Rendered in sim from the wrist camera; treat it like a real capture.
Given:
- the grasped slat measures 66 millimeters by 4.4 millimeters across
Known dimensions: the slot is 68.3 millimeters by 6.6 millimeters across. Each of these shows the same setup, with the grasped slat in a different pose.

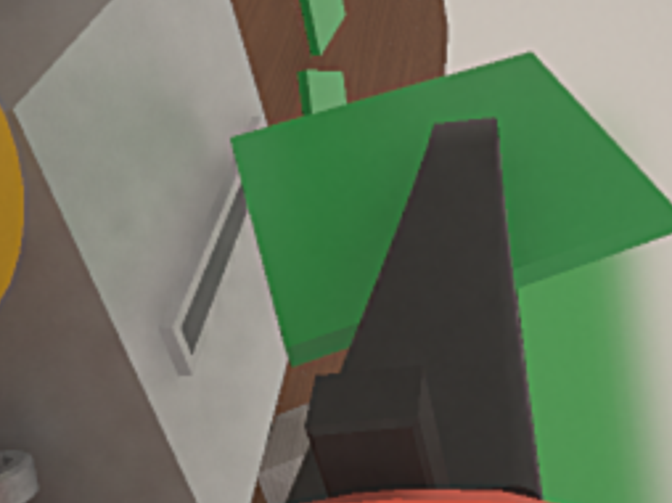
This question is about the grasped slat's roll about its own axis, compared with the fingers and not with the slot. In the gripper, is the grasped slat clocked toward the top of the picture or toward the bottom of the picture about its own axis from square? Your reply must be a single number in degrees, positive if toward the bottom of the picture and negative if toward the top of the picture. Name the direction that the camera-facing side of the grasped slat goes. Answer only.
3

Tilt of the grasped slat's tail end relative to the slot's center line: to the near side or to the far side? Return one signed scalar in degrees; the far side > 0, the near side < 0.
16

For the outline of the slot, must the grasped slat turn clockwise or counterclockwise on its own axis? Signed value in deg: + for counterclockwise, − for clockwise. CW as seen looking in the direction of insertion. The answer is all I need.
-3

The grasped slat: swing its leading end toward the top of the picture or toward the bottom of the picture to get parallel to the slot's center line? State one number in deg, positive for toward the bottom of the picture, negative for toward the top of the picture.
-12

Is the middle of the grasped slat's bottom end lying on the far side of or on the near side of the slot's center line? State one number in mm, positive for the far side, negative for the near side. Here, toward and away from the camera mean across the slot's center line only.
-20.4

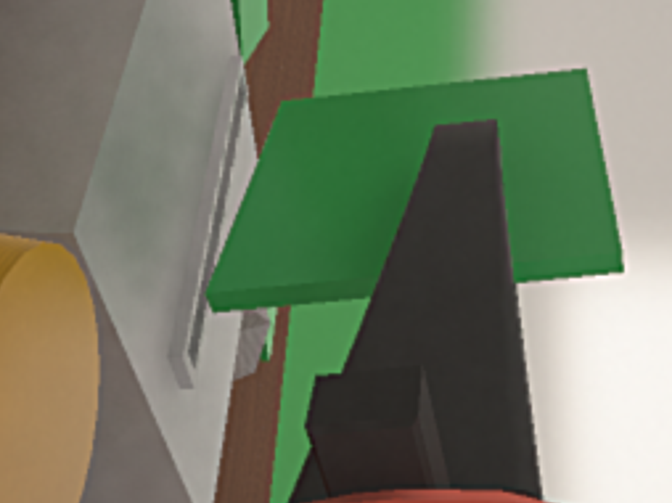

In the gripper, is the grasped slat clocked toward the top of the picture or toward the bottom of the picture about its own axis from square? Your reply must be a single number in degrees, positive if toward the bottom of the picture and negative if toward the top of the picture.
0

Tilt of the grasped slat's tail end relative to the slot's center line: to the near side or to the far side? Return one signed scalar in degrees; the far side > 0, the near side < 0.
-9

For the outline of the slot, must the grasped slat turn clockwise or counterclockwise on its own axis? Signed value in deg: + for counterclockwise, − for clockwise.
17

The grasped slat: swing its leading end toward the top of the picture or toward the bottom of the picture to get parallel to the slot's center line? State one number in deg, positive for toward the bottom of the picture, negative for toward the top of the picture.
-7

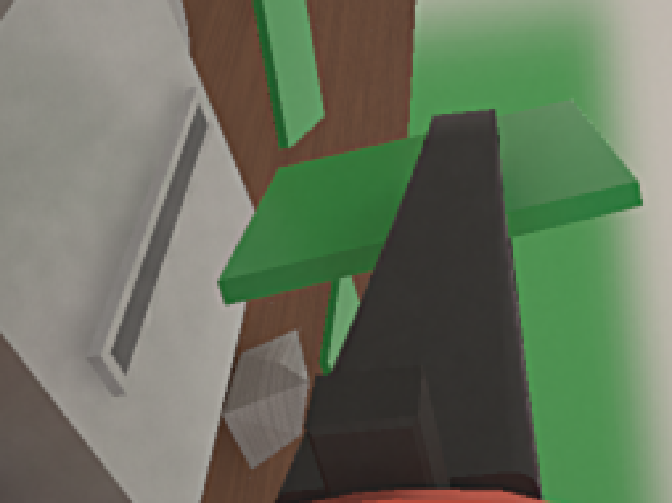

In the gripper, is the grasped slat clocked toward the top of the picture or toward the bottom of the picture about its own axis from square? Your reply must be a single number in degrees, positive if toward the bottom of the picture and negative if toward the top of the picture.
-16

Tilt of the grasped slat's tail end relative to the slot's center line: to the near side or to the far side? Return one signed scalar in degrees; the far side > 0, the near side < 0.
4

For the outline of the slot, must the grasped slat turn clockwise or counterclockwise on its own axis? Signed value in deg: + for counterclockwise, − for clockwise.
25

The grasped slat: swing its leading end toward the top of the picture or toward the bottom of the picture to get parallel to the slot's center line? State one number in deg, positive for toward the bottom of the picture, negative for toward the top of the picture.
-8

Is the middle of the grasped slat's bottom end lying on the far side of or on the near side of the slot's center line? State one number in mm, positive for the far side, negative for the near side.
-2.7

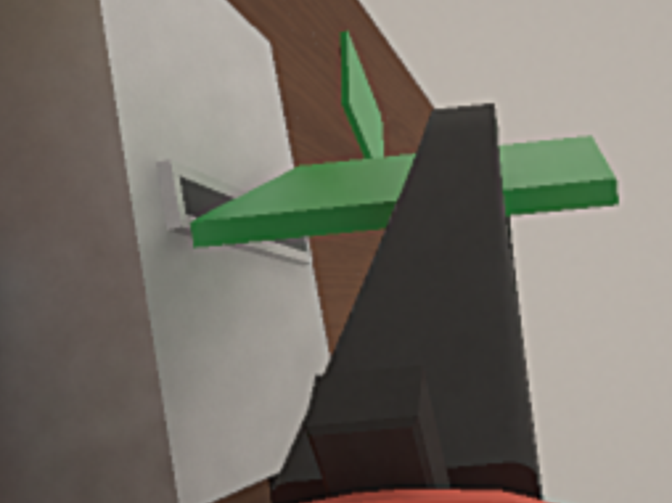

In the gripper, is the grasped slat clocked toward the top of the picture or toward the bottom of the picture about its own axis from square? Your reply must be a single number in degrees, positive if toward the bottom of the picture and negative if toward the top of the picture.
-25

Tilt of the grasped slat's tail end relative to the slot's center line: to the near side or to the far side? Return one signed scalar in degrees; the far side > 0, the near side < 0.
-1

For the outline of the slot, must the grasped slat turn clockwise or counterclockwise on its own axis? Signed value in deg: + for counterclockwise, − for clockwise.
-19

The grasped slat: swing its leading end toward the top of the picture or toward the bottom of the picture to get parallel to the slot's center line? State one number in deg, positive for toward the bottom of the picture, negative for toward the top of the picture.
8

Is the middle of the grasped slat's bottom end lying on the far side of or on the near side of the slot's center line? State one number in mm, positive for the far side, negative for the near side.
-2.1

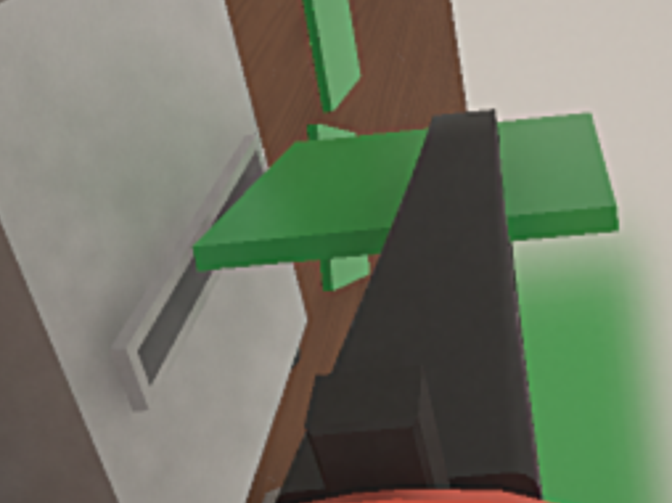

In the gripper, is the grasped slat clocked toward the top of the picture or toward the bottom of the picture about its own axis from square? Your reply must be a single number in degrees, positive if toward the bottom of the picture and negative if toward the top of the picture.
-16

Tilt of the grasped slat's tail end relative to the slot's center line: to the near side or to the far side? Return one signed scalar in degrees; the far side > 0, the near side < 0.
0

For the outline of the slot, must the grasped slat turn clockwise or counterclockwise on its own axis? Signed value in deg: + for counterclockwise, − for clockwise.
10

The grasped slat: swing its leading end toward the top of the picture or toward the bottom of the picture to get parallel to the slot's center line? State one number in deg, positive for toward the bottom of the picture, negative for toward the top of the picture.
0

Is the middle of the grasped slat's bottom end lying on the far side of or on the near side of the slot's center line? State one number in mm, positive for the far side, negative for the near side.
16.9

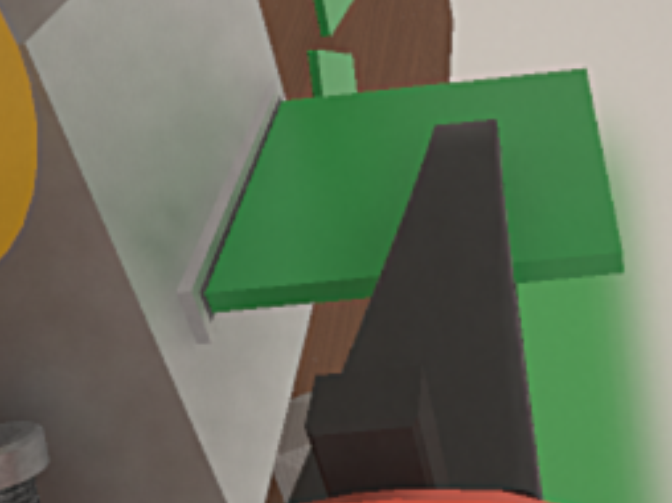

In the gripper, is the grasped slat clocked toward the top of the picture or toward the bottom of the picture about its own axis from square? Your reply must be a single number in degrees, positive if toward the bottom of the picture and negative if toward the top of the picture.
0

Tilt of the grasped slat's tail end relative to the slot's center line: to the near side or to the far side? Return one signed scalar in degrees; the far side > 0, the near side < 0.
0

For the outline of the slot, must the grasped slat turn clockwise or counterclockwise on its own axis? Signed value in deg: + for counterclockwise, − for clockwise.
0

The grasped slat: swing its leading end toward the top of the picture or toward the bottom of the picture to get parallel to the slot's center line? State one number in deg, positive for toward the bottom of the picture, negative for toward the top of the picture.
0

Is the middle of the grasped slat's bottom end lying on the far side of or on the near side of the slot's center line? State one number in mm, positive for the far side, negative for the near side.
0.0

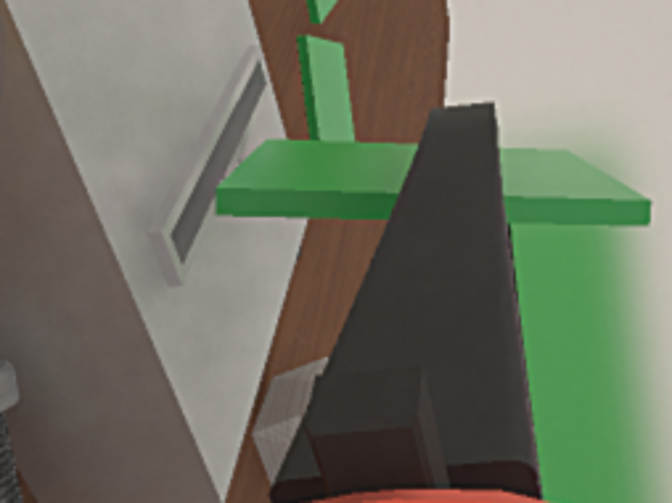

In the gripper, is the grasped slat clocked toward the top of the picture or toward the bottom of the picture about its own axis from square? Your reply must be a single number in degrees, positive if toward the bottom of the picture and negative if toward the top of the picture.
-23

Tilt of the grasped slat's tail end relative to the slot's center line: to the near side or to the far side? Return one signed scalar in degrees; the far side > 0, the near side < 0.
11

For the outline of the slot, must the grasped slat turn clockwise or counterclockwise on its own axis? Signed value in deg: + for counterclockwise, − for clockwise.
23

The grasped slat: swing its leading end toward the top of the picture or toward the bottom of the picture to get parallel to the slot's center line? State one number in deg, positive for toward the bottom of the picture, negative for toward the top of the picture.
8

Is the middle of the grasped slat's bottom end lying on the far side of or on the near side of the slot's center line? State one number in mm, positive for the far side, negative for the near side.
-9.3

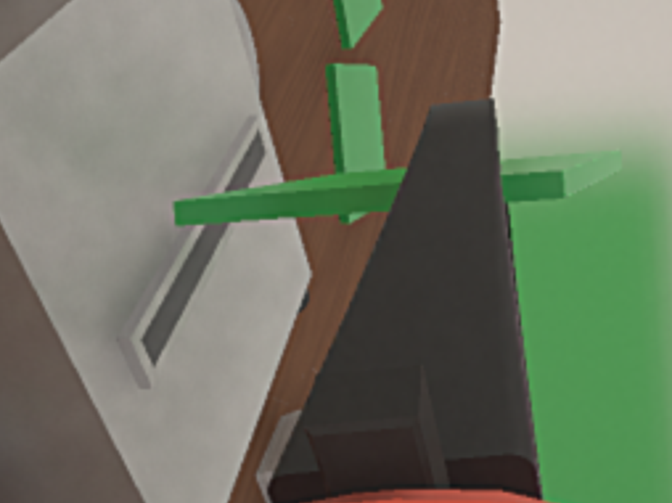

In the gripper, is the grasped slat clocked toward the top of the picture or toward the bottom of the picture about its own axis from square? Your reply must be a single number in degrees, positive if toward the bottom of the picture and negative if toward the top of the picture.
-29

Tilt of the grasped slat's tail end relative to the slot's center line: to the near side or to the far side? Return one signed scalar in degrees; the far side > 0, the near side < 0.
-9

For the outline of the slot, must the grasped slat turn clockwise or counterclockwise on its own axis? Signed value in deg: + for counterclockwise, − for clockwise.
30

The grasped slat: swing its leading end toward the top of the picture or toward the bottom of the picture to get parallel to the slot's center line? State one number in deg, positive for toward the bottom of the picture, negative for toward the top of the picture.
-1

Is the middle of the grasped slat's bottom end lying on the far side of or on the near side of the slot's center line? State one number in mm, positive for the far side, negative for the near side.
9.3
